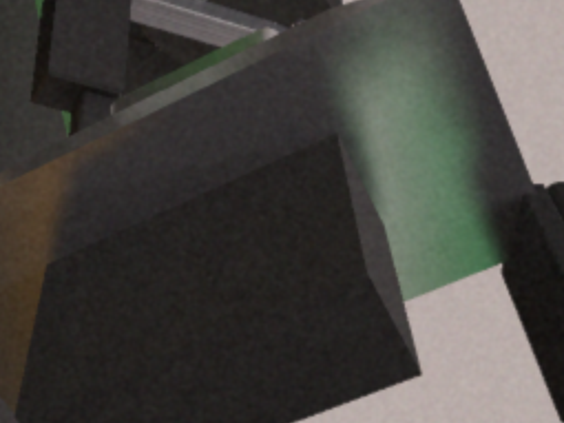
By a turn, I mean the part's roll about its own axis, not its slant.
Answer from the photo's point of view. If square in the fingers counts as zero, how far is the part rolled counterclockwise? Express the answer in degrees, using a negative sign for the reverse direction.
+28

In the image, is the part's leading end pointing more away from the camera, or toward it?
away
